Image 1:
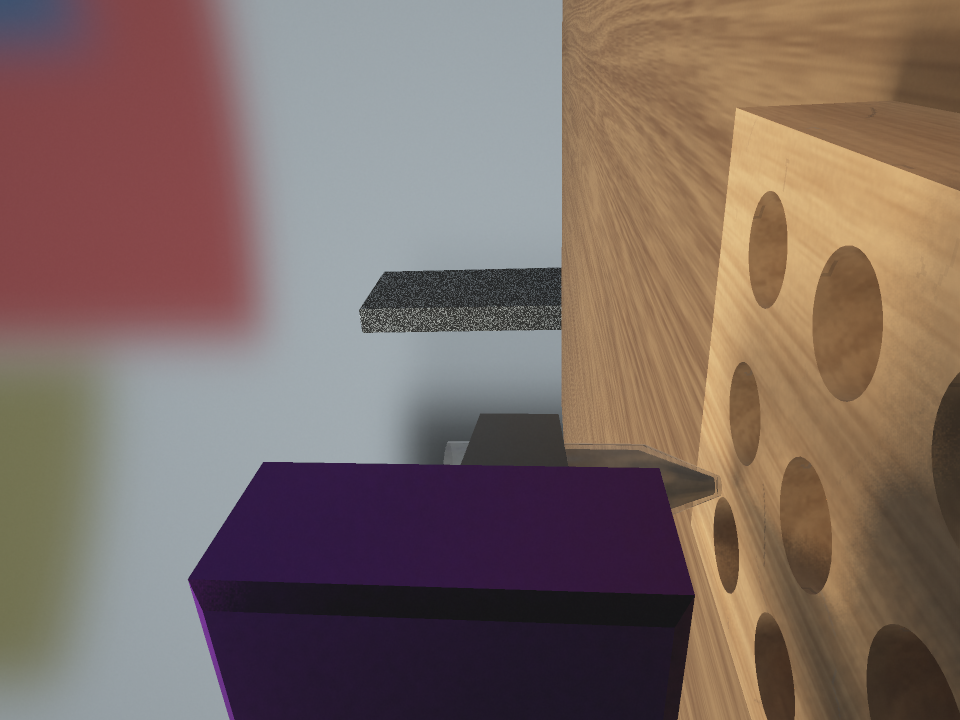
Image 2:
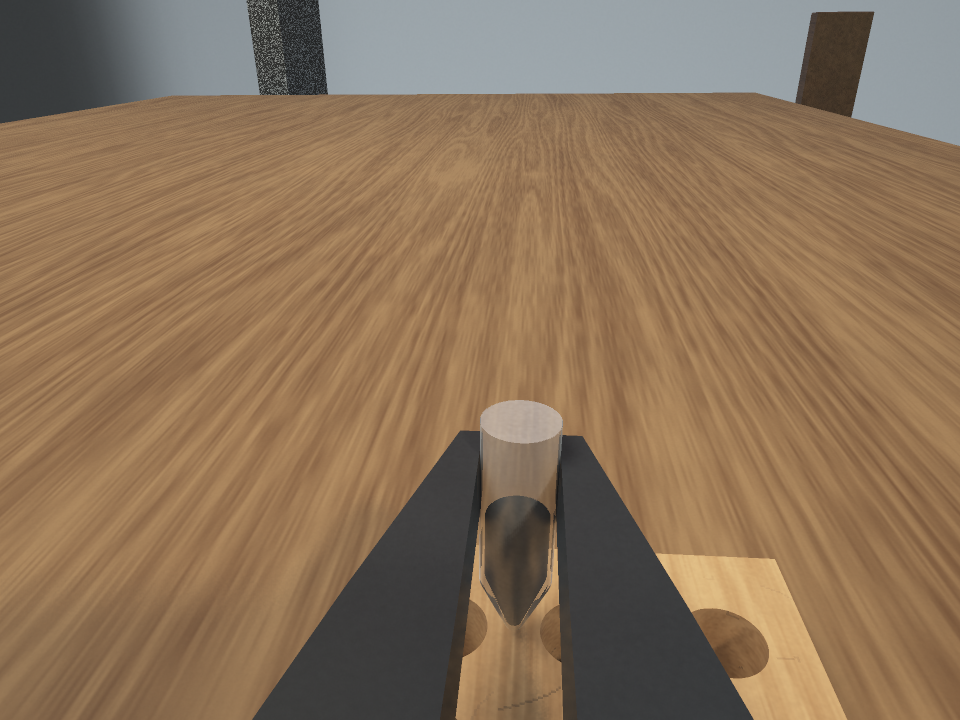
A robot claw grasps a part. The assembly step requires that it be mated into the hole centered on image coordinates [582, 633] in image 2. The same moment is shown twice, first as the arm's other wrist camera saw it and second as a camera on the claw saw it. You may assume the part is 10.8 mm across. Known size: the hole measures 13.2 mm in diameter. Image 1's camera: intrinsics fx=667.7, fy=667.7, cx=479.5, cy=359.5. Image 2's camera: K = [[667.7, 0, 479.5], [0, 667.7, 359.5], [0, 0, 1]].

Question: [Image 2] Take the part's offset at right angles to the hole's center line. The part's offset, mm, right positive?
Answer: -10.6 mm
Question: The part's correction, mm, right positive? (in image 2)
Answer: 10.6 mm
